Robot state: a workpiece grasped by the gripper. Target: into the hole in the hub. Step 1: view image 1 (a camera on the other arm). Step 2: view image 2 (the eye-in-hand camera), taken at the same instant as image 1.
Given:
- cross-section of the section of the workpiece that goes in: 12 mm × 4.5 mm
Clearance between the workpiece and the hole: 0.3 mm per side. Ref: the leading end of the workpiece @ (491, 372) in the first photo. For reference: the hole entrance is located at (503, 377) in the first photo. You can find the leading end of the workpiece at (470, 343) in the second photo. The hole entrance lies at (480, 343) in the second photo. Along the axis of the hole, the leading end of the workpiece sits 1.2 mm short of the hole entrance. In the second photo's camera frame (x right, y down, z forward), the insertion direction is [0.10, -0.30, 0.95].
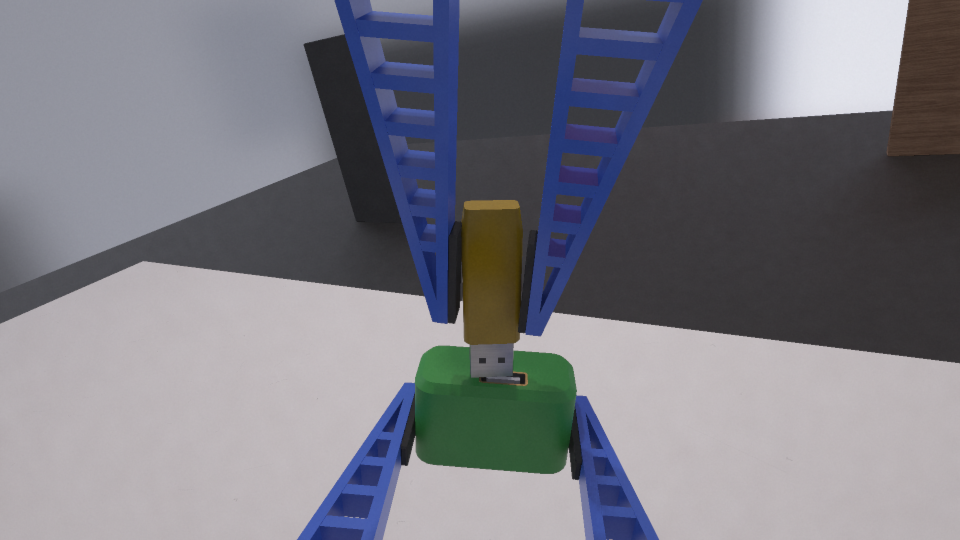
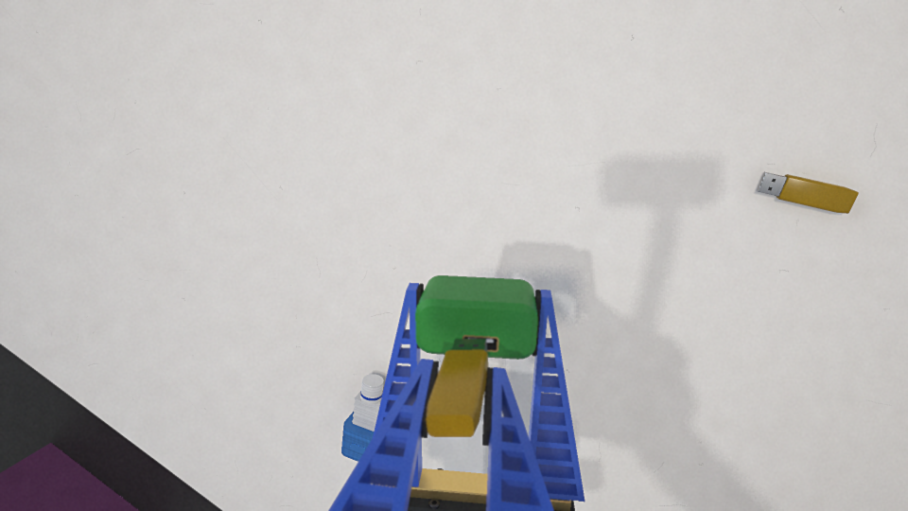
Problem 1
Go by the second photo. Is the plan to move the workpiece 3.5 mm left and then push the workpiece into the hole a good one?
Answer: Not yet. That move goes the wrong way. Tilt the workpiece's back end 3° right, pivoting on its tip. Twist it 7° clockwise, as seen from its back end. Shift the workpiece 3.5 mm right. Then slide it straight in.

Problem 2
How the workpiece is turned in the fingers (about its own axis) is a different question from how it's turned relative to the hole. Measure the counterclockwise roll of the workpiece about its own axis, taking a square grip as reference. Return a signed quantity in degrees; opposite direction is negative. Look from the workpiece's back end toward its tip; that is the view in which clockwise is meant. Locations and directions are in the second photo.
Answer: +11
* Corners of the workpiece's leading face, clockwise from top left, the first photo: (469, 368), (511, 367), (513, 376), (470, 378)
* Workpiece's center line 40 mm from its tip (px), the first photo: (491, 241)
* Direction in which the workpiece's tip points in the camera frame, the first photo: [0.01, 0.91, 0.42]
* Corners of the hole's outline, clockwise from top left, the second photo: (464, 336), (497, 338), (496, 350), (463, 348)
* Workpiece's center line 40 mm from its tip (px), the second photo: (455, 406)
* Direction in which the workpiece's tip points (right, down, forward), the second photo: [0.15, -0.30, 0.94]
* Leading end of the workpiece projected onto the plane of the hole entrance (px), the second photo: (471, 342)
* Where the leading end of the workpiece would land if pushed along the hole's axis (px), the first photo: (491, 376)

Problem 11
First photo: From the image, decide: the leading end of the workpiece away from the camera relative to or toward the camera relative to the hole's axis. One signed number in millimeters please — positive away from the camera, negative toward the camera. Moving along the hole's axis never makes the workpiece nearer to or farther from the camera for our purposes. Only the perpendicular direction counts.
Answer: +0.2
